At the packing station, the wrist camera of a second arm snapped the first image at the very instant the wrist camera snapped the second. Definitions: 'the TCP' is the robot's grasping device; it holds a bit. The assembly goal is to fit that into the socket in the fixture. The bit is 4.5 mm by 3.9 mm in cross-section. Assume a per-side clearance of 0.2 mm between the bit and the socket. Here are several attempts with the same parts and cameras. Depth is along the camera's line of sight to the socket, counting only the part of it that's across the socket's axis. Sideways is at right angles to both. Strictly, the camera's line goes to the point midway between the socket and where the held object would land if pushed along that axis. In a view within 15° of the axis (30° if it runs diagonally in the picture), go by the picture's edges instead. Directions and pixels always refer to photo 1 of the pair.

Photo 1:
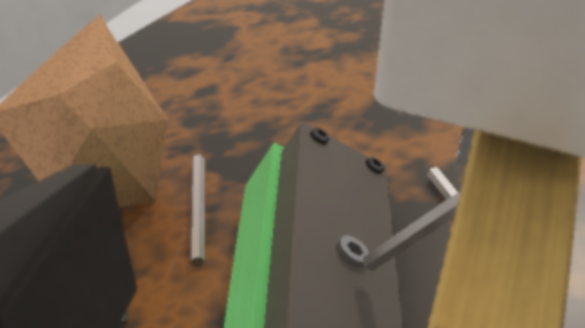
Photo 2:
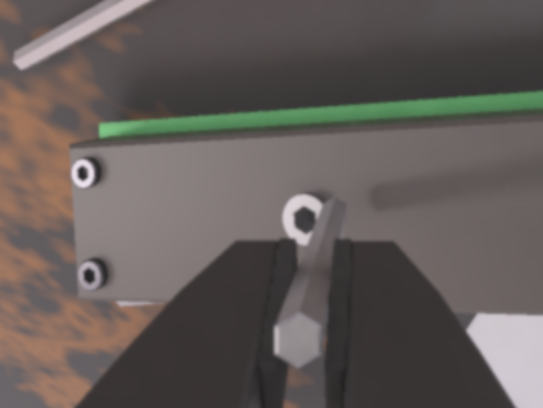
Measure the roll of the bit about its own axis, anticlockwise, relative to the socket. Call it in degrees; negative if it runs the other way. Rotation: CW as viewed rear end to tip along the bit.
-5.7
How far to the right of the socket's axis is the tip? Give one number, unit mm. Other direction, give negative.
4.8
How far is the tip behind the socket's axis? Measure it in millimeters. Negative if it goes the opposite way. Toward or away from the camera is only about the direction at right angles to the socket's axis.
-5.4
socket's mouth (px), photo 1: (355, 248)

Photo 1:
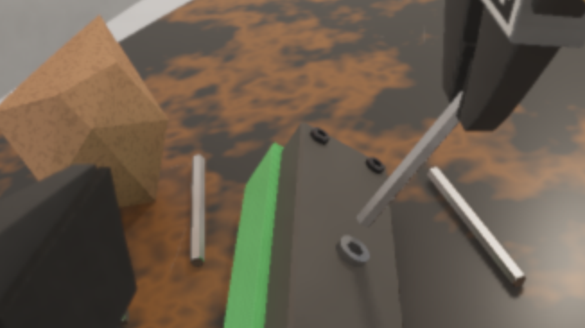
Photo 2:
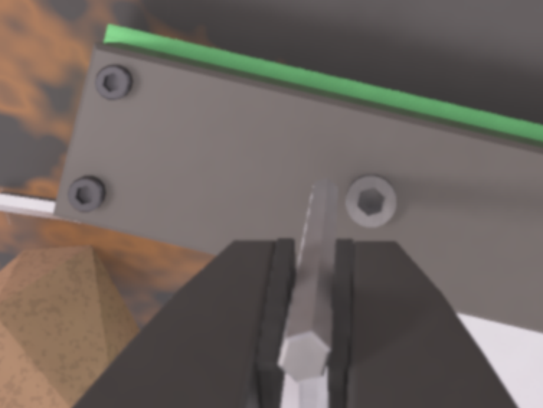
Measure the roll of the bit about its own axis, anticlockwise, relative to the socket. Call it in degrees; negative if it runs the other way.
-2.1
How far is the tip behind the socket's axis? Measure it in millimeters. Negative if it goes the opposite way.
7.4
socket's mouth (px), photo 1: (355, 248)

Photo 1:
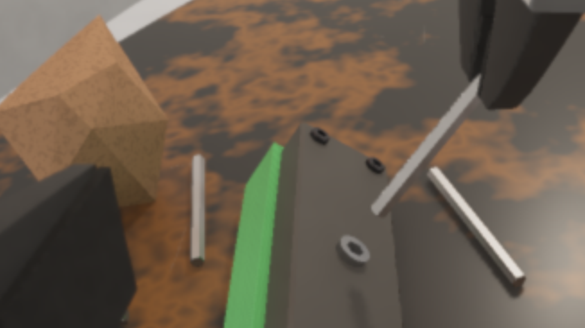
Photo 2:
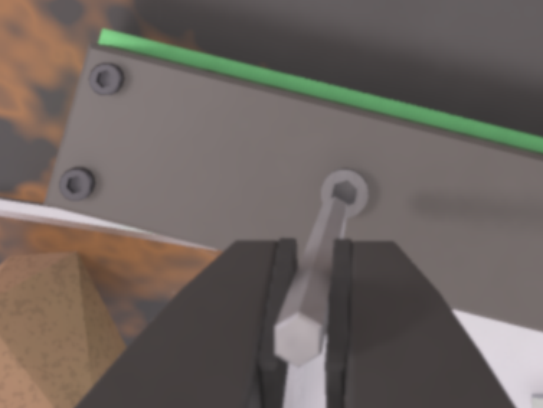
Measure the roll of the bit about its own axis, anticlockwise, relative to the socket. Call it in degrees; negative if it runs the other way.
14.1
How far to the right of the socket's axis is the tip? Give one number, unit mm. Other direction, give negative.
-1.3
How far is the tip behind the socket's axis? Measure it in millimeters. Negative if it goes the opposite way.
0.3
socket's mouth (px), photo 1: (355, 248)

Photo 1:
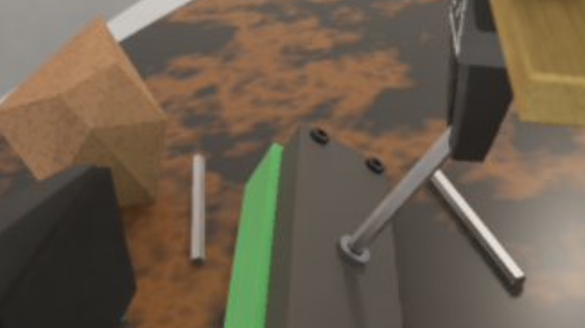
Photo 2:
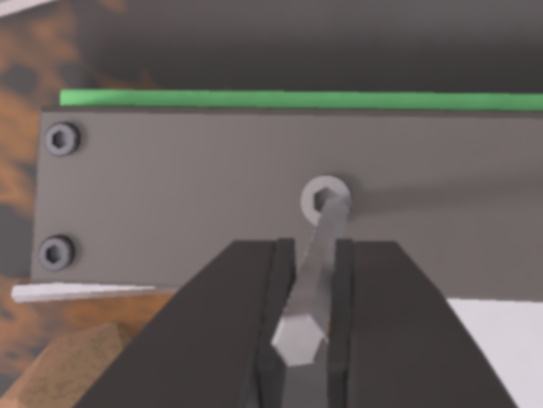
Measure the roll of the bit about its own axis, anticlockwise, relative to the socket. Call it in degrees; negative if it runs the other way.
-21.8
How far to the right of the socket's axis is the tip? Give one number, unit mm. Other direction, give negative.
-0.2
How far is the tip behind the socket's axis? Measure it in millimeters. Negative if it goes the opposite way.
-2.1
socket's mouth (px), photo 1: (355, 248)
